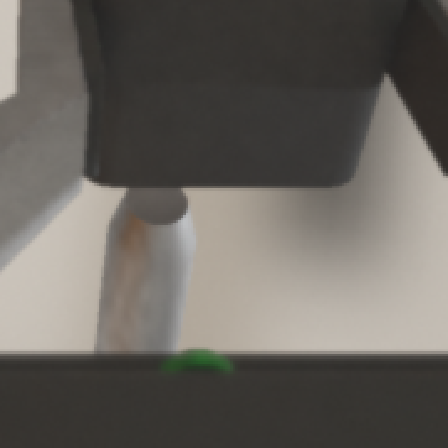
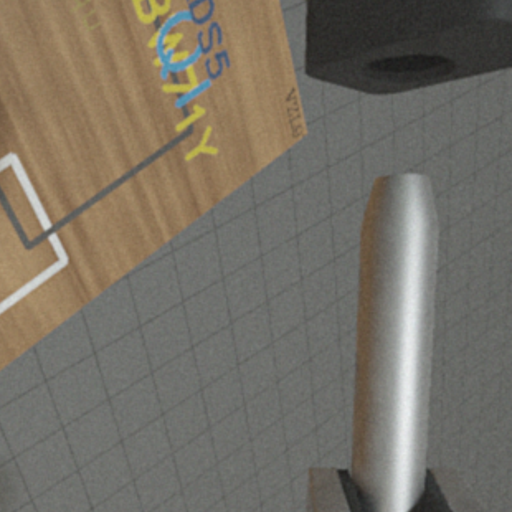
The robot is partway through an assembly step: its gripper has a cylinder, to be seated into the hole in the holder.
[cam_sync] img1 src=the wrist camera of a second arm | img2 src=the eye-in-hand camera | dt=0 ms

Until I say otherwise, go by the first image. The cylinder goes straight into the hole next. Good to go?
Yes. It's lined up and straight, so push it straight in.

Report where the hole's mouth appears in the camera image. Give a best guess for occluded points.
(169, 116)

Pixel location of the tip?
(156, 200)

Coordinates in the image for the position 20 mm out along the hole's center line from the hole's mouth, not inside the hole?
(154, 215)

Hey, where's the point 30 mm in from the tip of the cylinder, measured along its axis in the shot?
(137, 330)

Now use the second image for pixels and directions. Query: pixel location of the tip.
(401, 178)

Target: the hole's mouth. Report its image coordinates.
(406, 70)

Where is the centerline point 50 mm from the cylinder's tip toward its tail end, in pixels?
(387, 474)

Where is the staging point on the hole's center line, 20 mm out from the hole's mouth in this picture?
(400, 198)

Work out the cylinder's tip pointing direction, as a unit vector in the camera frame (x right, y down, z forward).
[0.01, -0.99, -0.16]

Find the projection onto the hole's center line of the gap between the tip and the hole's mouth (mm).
17 mm

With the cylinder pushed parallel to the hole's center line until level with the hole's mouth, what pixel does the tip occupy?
(406, 70)

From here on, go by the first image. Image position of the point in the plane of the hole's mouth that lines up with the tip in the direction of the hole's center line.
(169, 115)
